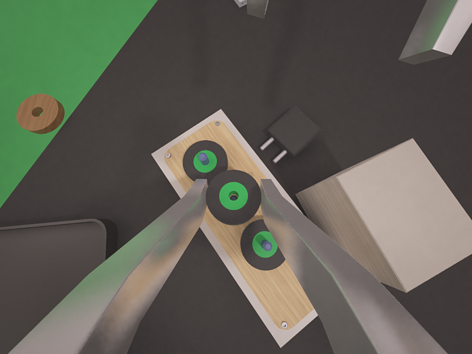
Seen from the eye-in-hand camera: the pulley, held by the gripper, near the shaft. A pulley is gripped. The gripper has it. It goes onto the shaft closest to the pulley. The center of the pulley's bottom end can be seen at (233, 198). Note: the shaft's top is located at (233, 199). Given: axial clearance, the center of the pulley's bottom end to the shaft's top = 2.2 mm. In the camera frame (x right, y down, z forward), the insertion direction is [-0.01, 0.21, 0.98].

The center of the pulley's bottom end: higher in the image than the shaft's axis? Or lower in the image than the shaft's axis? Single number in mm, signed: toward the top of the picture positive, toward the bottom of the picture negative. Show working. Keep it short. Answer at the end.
Leading end at (233, 198), shaft at (233, 199)
Gap along the axis ≈ 2.2 mm
Pushed straight on, it lands at (233, 199)
Its miss has a component of 0.0 px toward the bottom of the picture
Scale that way ≈ 1.36 px/mm
Offset = 0.0 / 1.36 = 0.0 mm
Answer: 0.0
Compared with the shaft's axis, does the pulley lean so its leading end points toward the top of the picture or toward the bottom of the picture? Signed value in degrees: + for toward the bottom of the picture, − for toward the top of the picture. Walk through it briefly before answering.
Leading end at (233, 198)
10 mm back along its center line: (233, 195)
If it were straight, that would be at (233, 197)
The difference has a component of 1.7 px toward the top of the picture
At about 1.47 px/mm, that's 1.7 / 1.47 = 1.2 mm
Its top leans asin(1.2 / 10) = 7° that way, so its leading end points toward the bottom of the picture
Answer: +7
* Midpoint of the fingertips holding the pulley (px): (233, 190)
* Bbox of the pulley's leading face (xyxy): [207, 174, 259, 225]
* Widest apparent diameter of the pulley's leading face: 52 px
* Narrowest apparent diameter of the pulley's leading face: 51 px
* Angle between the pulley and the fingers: 39°
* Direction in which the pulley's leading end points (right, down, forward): [0.00, 0.32, 0.95]
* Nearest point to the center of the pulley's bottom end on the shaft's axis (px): (233, 198)
